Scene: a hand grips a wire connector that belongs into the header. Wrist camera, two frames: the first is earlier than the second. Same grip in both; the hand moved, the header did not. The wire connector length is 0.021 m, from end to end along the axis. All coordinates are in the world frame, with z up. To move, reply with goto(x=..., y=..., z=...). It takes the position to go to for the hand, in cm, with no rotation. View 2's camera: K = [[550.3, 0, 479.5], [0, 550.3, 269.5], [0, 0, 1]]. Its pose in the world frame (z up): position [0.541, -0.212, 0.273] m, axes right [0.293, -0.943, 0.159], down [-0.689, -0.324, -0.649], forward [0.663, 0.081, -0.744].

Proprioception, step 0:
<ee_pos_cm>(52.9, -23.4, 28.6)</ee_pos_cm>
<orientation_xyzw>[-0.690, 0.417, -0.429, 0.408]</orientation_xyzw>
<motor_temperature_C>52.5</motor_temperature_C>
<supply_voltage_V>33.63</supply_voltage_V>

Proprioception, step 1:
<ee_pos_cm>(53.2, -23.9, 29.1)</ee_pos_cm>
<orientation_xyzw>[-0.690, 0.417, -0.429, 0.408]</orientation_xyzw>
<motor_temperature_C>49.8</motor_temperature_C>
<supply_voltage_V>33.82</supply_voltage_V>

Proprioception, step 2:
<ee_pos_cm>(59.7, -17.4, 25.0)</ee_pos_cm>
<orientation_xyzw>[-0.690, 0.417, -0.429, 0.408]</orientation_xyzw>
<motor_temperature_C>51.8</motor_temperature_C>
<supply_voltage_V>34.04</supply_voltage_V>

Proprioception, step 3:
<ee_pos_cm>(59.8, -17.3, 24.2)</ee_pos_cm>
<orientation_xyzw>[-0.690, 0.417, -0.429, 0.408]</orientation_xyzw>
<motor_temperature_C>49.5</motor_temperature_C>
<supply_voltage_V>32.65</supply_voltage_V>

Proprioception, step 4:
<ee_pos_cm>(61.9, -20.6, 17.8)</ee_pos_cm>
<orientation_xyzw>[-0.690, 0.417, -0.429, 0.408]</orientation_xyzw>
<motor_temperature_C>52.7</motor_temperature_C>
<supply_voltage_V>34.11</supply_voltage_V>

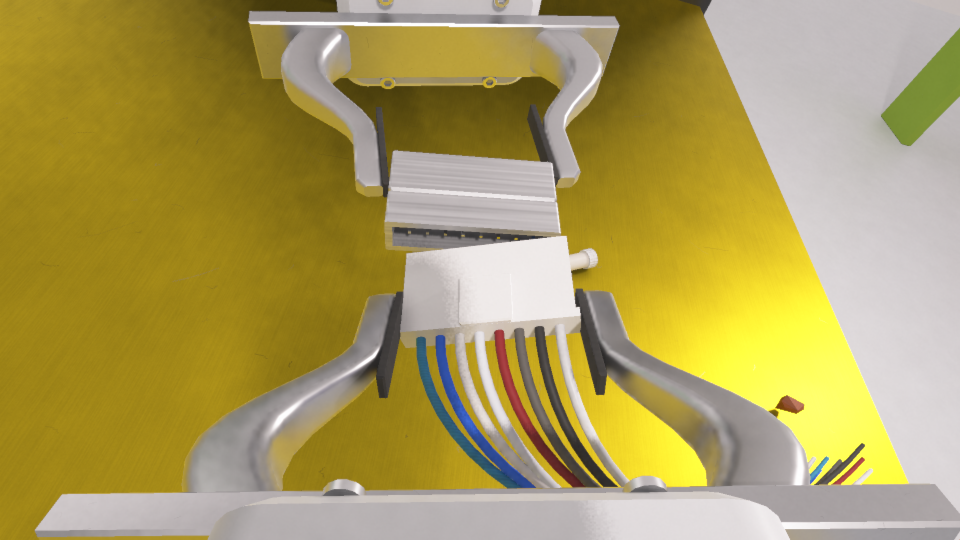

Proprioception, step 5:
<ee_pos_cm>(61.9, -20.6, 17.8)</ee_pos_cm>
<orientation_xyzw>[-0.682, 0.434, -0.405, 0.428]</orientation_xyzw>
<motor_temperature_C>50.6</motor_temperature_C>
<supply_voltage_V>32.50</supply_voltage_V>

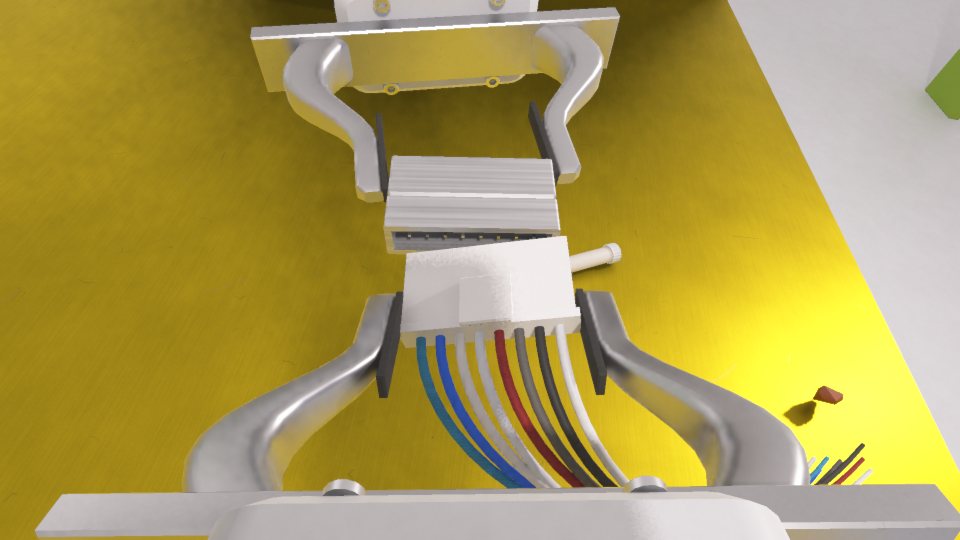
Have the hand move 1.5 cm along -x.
goto(x=60.4, y=-20.6, z=17.8)
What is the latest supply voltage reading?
32.50 V
